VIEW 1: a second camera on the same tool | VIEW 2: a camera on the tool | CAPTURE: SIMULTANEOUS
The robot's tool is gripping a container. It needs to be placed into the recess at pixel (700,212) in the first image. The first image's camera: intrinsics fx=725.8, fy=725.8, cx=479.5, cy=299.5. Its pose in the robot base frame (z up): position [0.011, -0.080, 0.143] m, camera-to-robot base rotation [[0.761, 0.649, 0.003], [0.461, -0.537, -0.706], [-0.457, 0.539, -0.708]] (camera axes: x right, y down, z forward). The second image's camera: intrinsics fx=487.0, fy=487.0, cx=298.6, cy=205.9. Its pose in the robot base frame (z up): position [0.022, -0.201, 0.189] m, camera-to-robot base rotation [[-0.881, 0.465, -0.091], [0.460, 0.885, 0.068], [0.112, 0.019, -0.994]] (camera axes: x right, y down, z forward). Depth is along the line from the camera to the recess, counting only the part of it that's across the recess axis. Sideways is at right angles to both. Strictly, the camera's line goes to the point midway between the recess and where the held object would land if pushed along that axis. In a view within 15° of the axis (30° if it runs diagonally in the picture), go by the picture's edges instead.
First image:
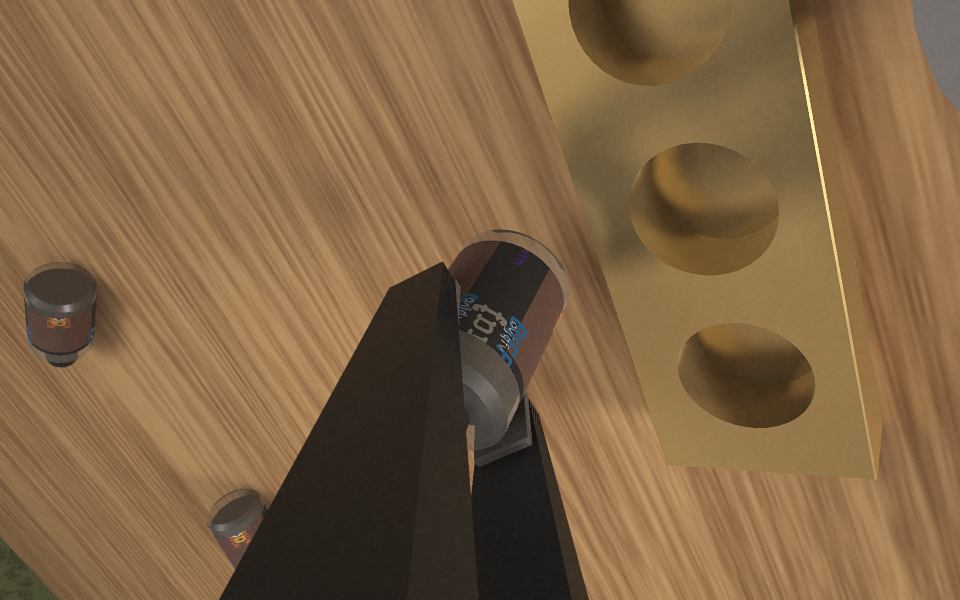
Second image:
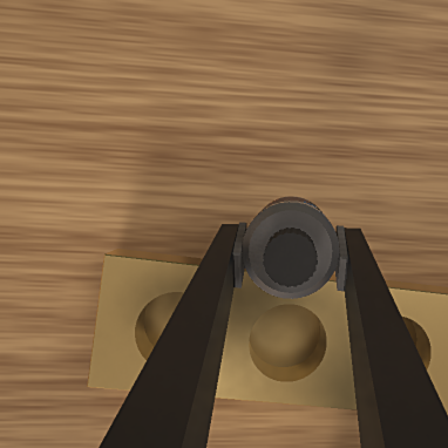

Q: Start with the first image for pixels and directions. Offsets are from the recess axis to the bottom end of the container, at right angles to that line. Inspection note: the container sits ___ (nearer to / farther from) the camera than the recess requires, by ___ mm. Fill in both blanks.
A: Farther from, 32 mm
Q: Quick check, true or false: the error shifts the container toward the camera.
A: False
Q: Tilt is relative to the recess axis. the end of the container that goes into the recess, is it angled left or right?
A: left
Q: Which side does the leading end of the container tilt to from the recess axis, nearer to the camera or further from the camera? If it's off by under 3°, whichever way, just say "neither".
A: neither
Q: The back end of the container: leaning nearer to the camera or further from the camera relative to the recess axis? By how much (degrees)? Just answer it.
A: 1° further
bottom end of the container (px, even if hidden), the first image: (515, 273)
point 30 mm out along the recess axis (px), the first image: (655, 297)
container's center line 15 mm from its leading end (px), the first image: (490, 317)
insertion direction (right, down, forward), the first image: [0.46, -0.54, 0.71]
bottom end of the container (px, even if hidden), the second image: (291, 233)
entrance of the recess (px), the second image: (288, 343)
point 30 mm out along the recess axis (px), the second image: (297, 373)
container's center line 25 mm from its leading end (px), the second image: (290, 243)
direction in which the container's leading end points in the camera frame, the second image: [-0.01, -0.06, 1.00]
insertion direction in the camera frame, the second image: [-0.11, -0.02, 0.99]
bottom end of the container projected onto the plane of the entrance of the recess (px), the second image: (289, 231)
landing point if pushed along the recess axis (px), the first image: (530, 255)
